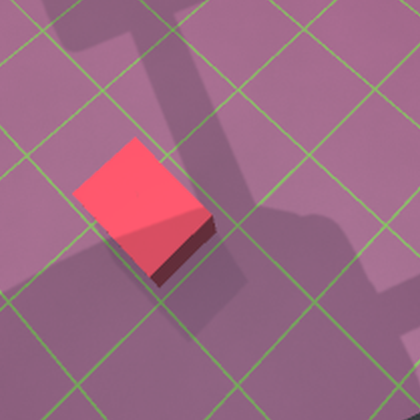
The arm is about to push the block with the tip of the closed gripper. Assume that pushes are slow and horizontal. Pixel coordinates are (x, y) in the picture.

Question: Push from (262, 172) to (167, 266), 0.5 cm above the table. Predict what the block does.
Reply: It slides, and turns clockwise by about 70° (seen from above).
